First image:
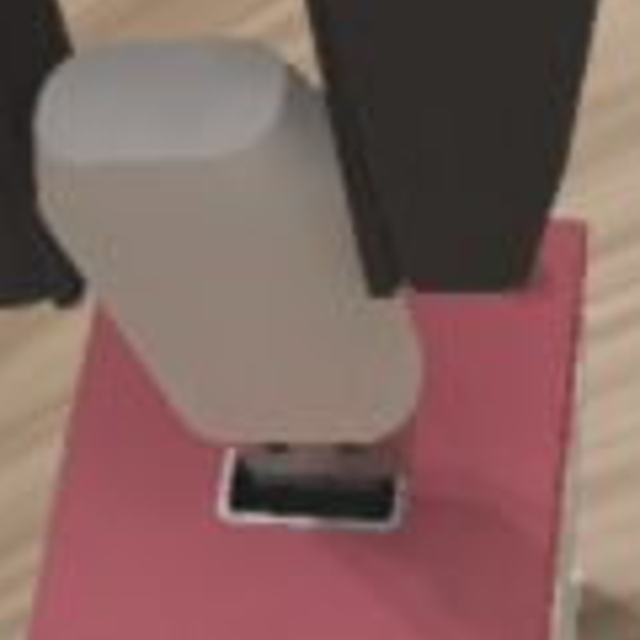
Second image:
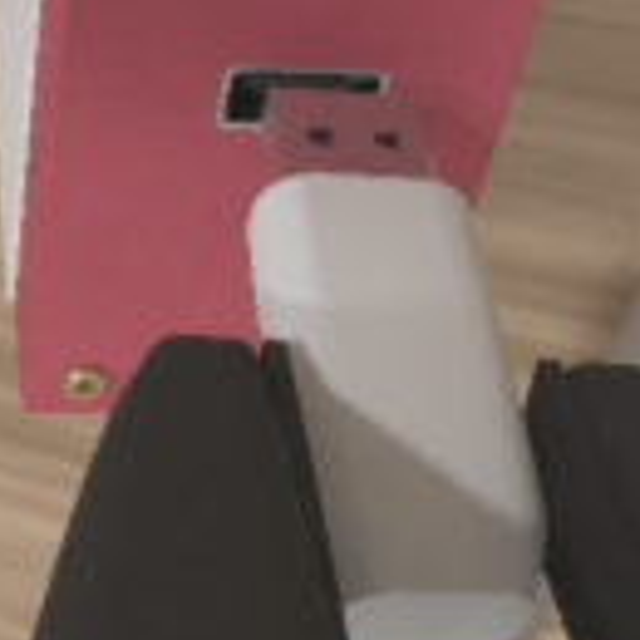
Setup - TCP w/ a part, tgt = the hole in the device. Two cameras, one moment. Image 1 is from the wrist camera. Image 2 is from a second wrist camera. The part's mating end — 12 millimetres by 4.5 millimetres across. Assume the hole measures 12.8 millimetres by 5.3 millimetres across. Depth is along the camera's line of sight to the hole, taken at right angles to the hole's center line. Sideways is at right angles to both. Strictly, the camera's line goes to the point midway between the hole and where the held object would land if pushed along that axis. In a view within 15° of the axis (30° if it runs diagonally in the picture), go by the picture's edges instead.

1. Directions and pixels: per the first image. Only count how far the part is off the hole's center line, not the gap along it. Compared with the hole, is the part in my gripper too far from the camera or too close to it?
It's too far from the camera.
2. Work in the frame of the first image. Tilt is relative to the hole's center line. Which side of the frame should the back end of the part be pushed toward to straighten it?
Right
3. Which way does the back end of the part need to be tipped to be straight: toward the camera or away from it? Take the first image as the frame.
The back end needs to be tipped away from the camera.
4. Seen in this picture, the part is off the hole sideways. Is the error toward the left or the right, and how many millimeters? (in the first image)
Toward the right, 2 mm
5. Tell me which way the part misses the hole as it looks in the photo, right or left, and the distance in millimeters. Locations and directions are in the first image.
Right, 2 millimeters
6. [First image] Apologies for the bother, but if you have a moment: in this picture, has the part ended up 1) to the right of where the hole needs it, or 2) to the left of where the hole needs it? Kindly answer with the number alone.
1
